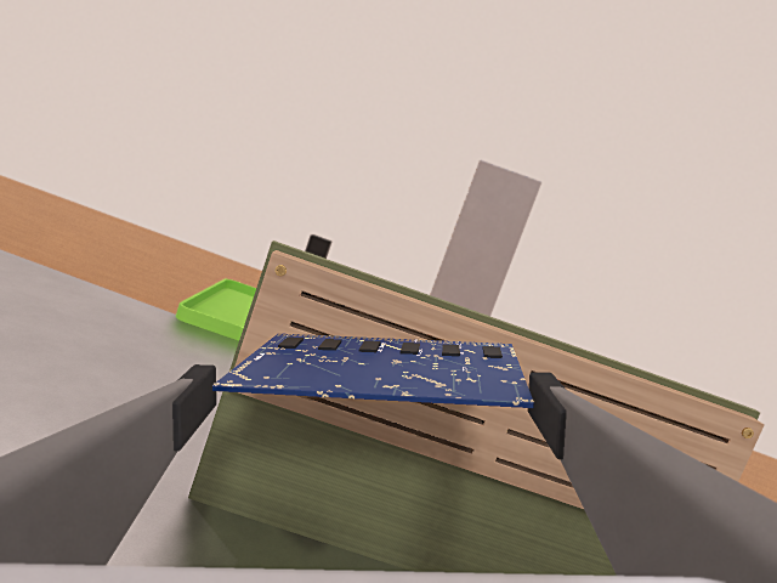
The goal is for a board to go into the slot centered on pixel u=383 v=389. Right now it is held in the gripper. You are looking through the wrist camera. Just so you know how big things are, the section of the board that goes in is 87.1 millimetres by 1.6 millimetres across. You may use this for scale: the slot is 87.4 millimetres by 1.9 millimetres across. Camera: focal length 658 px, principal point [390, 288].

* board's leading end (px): [393, 340]
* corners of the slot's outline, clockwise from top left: [285, 353], [480, 419], [479, 424], [284, 357]
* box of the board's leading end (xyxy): [283, 333, 506, 347]
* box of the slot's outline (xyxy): [284, 353, 480, 424]
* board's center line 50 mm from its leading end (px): [377, 377]
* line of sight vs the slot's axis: 17°
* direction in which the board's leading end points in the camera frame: [0.10, -0.14, 0.99]
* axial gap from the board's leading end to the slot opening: 18.7 mm
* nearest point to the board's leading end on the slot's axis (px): [382, 404]
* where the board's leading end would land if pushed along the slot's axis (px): [392, 329]
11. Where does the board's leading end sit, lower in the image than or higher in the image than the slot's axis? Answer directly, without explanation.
higher
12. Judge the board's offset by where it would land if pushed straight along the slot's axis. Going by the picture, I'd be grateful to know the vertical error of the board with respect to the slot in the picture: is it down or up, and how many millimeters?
Up, 24.5 mm
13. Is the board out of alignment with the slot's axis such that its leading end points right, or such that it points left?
right
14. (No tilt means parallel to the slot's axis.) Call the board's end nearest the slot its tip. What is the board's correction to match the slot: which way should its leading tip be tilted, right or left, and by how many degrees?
Left, 6 degrees
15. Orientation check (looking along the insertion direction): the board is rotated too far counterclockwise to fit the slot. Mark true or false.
True
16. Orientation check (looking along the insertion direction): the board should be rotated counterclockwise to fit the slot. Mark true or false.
False
